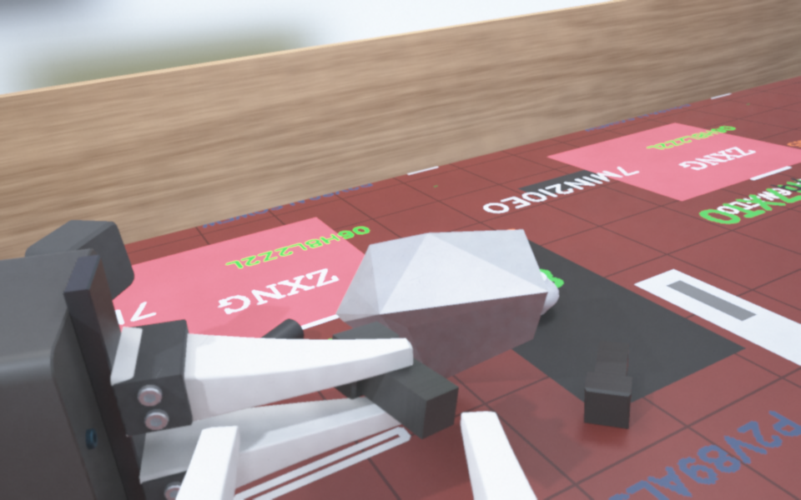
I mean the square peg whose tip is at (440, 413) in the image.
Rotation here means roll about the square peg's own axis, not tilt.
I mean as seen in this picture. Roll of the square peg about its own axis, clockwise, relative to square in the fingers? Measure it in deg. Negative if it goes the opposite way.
10

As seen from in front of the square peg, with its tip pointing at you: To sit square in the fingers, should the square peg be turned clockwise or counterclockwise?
counterclockwise

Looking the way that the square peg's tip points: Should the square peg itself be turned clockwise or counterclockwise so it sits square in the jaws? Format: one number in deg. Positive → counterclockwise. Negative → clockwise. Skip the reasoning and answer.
-10

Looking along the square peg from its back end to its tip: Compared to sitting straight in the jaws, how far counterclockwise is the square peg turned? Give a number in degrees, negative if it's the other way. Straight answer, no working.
10
